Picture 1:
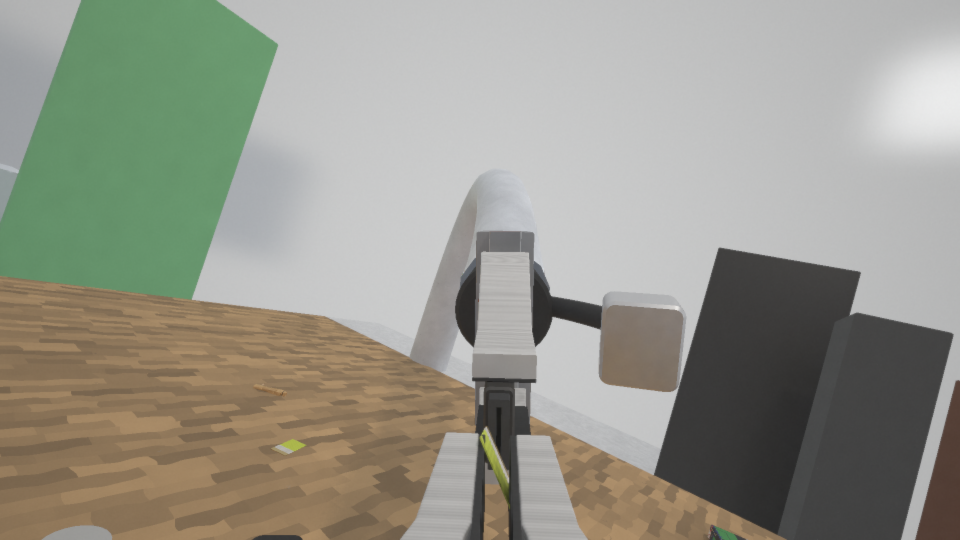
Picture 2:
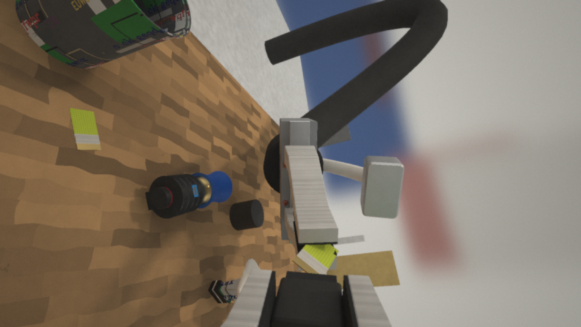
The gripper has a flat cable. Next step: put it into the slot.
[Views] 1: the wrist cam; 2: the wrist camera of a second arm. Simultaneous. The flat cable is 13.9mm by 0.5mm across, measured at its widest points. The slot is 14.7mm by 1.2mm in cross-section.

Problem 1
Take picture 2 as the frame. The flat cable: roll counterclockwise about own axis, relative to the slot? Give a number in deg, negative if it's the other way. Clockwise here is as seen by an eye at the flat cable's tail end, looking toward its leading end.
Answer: +26.5
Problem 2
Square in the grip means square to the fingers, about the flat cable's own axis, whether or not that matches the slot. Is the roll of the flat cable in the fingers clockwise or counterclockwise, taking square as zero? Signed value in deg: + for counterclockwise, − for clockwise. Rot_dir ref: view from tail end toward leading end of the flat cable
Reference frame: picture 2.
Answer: +26.1
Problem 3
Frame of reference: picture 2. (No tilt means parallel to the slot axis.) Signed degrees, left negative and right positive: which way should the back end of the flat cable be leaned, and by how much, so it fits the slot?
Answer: -19.2°
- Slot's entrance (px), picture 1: [498, 435]
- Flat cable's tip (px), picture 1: [498, 452]
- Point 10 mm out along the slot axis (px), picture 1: [498, 454]
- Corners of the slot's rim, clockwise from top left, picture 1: [496, 408], [501, 408], [500, 462], [495, 461]
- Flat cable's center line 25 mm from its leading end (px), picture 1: [495, 471]
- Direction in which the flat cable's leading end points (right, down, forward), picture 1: [0.06, 0.28, 0.96]
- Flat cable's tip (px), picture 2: [305, 271]
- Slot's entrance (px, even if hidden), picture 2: [311, 279]
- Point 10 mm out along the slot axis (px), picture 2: [312, 263]
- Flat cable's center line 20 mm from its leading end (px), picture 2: [322, 248]
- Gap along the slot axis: 5 mm
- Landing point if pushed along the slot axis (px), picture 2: [304, 279]
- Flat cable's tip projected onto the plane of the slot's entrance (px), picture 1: [498, 444]
